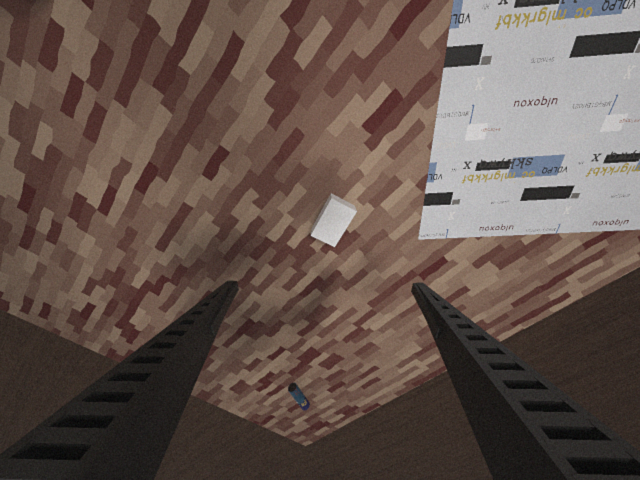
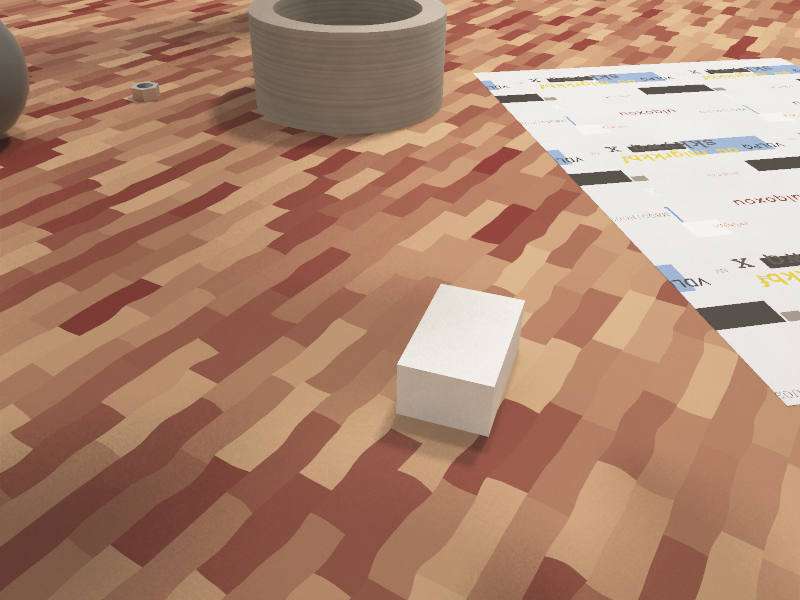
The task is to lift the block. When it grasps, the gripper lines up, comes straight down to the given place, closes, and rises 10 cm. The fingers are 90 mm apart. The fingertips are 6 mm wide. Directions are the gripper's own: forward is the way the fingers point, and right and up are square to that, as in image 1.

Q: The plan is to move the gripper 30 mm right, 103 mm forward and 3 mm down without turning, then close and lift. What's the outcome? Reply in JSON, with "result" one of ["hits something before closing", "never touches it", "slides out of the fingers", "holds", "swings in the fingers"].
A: {"result": "holds"}

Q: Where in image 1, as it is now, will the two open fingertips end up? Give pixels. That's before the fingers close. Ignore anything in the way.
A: [309, 218] and [406, 218]

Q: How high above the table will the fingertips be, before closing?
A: 7 mm
